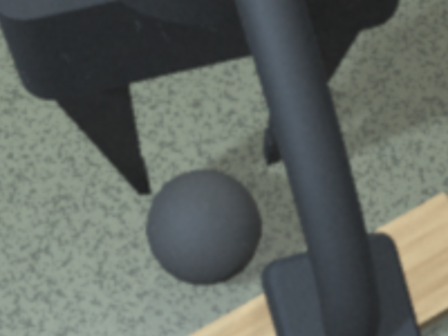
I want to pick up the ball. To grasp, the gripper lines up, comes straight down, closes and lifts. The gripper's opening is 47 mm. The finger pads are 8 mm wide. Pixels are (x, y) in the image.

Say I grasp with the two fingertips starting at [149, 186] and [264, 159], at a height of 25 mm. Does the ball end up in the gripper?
No
